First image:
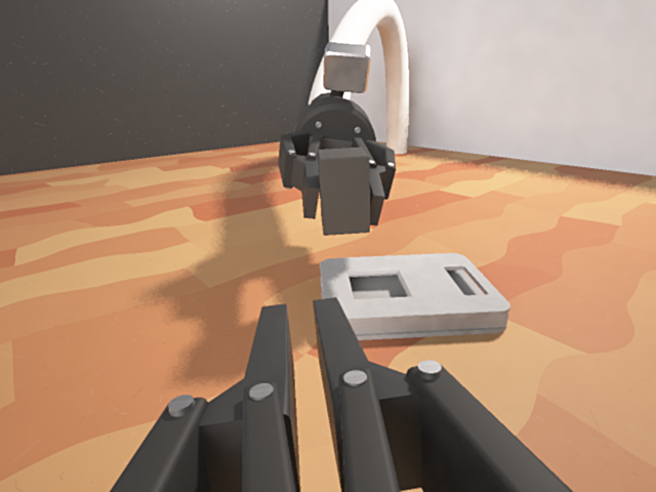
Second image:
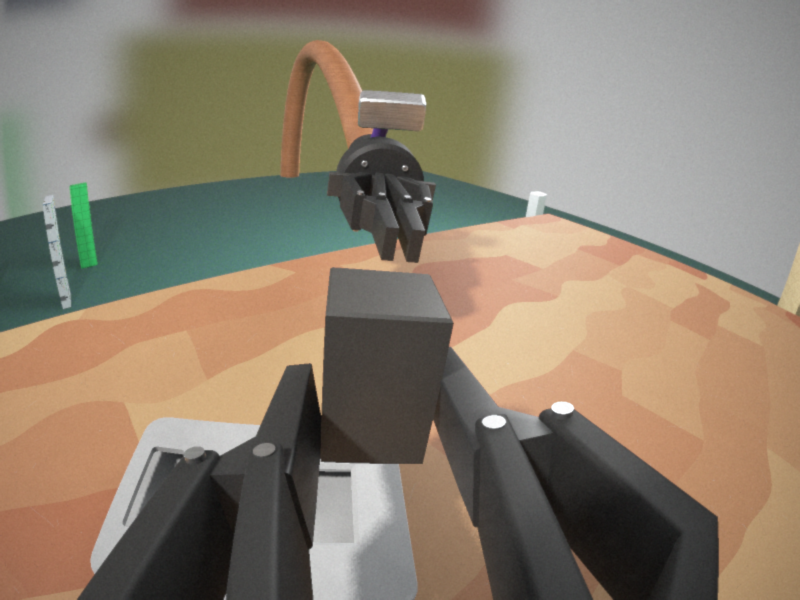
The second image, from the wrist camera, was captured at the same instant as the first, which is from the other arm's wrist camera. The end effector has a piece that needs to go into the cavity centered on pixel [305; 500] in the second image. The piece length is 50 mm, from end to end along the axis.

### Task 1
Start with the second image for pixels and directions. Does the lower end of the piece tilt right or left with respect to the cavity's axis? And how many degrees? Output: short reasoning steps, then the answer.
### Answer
Lower end at x=369, y=431
30 mm back along its center line: x=378, y=353
If it were straight, that would be at x=375, y=355
The difference has a component of 3.1 px right
At about 3.53 px/mm, that's 3.1 / 3.53 = 0.9 mm
Its rear end leans asin(0.9 / 30) = 2° that way, so its lower end points left
Answer: 2° left
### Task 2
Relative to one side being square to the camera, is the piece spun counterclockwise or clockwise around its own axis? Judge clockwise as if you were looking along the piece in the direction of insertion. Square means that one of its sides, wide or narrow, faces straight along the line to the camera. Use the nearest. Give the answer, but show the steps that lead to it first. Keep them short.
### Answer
Across its lower end, its midline runs from x=324, y=429 to x=412, y=432
Square to the camera, that would run from x=325, y=425 to x=413, y=436
So it's rolled about 8° counterclockwise
Answer: counterclockwise
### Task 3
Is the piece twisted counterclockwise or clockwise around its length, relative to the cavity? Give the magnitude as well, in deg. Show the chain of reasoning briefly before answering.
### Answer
Across its lower end, its midline runs from x=324, y=429 to x=412, y=432
Matched to the cavity, that would run from x=324, y=429 to x=412, y=432
So it's rolled about 0°
Answer: 0°
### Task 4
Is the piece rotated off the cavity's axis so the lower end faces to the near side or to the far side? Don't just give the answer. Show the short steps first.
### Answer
If it were straight, the piece would be seen about 46° from end-on
It's seen about 48° from end-on
Its rear end leans 48 - 46 = 2° to the far side, so its lower end points to the near side
Answer: near side
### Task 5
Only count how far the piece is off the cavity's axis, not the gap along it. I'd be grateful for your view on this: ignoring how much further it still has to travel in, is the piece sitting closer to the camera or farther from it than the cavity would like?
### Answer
closer
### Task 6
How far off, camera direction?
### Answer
3.3 mm too close to the camera.
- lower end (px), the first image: x=344, y=226
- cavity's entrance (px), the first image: x=376, y=283
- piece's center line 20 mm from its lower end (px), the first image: x=343, y=197
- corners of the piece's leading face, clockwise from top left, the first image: x=322, y=220, x=362, y=217, x=368, y=232, x=324, y=235
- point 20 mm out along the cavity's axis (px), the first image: x=377, y=258
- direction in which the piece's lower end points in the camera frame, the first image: [0.05, 0.91, 0.41]
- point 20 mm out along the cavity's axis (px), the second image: x=302, y=468
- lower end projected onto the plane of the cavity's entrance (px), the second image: x=363, y=508
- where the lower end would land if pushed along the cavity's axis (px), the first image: x=344, y=283
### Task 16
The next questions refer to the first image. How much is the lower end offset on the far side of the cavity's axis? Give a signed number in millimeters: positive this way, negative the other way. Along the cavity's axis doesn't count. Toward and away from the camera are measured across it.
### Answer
0.0
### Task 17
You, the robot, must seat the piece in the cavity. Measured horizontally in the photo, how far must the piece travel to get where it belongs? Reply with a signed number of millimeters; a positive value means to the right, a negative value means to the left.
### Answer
+22.9 mm
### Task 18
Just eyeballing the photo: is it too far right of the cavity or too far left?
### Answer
It's too far left.
